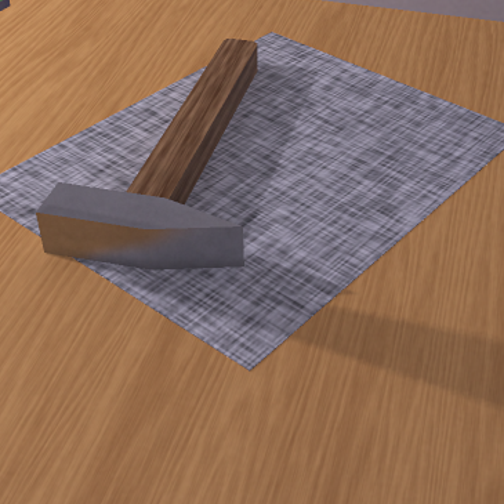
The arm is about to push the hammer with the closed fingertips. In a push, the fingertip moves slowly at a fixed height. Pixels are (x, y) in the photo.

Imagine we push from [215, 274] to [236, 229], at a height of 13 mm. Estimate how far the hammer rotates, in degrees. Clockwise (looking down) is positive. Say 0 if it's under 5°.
-22
